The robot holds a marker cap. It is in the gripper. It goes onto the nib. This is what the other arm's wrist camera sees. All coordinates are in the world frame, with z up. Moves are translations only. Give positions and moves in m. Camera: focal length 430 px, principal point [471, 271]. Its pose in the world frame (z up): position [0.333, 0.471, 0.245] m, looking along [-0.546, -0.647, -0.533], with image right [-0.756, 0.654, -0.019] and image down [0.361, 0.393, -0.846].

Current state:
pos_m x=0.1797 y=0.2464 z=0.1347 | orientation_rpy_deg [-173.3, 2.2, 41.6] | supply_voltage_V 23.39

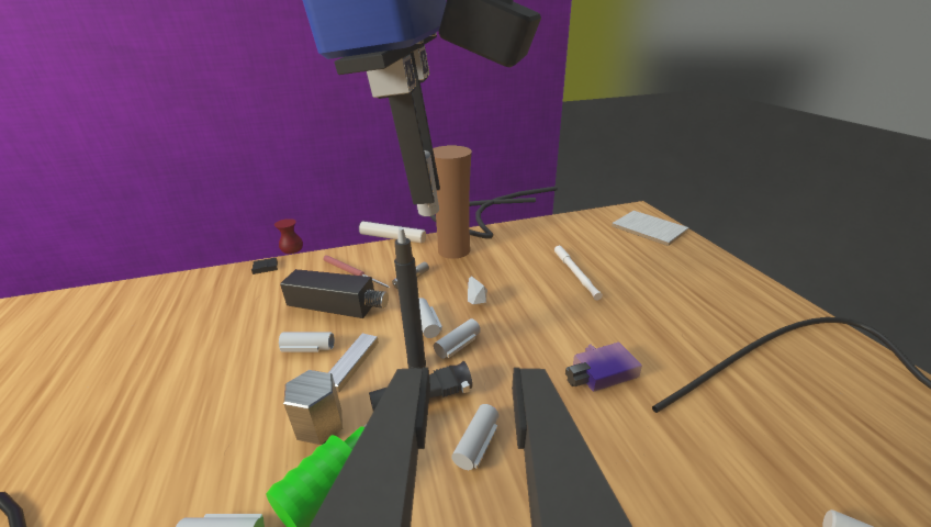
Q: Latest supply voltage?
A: 23.39 V
